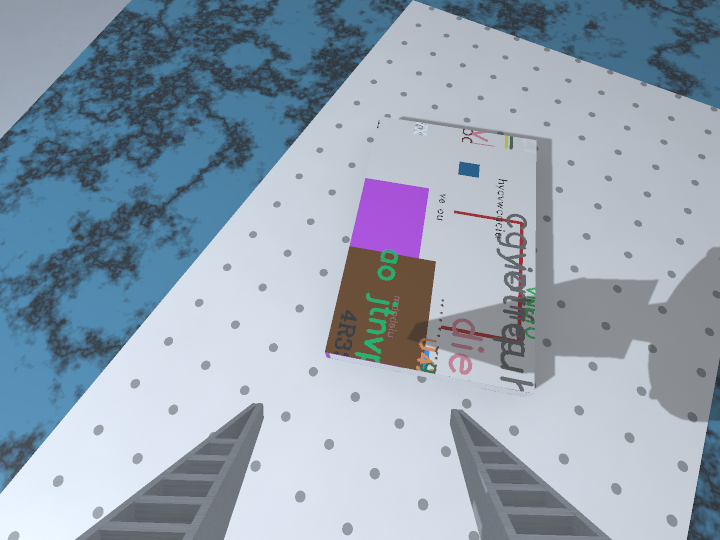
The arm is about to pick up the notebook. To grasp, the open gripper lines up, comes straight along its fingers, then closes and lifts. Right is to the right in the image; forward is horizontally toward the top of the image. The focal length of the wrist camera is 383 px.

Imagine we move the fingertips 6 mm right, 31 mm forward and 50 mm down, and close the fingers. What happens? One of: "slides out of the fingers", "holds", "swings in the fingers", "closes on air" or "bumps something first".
bumps something first
